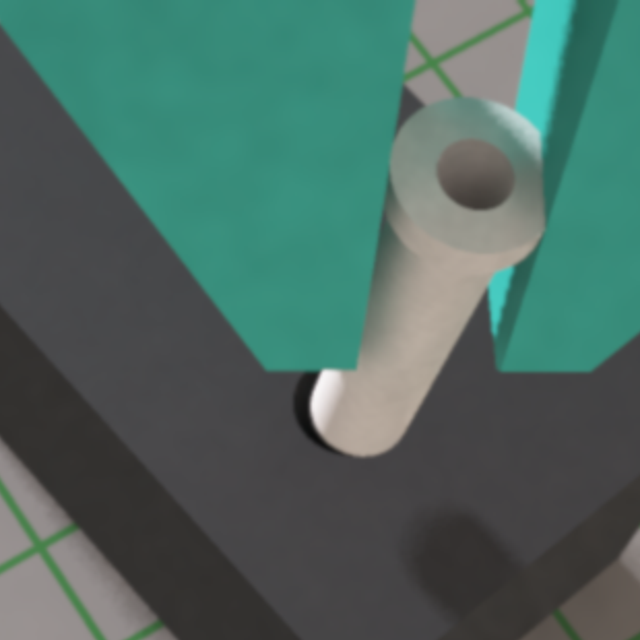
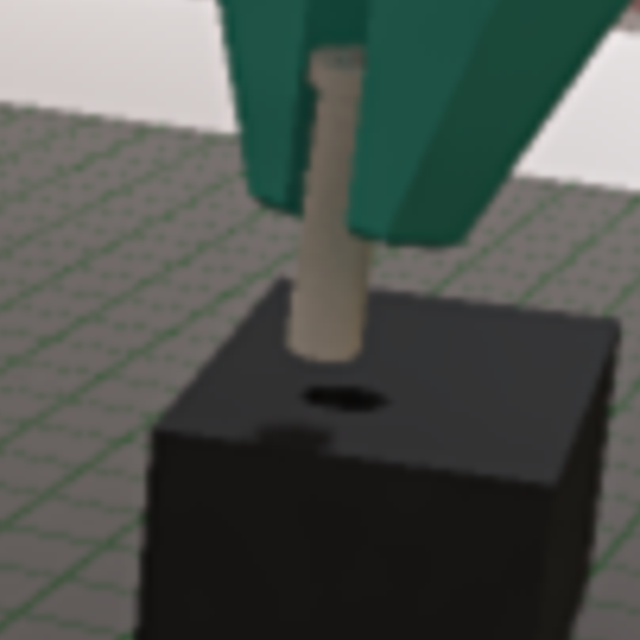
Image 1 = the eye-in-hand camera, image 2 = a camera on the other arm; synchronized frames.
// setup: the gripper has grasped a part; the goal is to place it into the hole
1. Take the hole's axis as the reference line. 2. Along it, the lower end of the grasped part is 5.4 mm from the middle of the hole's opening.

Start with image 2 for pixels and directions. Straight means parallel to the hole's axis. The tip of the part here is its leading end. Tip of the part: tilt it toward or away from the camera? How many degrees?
Toward, 6°
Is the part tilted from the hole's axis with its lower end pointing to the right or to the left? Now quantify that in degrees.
Left, 2°
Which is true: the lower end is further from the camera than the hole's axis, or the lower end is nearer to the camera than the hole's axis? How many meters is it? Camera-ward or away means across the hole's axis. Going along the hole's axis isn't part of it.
Nearer, 0.0023 m
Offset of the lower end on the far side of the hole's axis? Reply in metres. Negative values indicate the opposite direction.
-0.0023
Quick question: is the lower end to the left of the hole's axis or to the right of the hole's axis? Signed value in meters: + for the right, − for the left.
-0.0025
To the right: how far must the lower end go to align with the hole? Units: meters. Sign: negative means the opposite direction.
+0.0025
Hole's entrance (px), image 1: (349, 404)
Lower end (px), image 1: (360, 410)
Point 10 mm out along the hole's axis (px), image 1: (365, 331)
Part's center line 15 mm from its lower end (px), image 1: (414, 298)
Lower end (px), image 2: (322, 346)
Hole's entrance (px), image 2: (344, 398)
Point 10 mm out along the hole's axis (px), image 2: (354, 295)
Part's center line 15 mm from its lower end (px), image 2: (343, 194)
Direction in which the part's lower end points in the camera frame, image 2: [-0.06, 0.91, 0.41]
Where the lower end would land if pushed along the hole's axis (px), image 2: (317, 402)
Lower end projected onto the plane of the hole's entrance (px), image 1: (351, 446)
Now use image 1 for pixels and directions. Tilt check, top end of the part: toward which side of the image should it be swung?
Left
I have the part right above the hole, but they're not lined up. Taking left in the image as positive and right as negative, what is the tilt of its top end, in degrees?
-6°
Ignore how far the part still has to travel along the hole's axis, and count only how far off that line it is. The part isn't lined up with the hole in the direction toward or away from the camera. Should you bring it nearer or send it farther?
Farther
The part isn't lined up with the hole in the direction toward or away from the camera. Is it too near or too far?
Too near
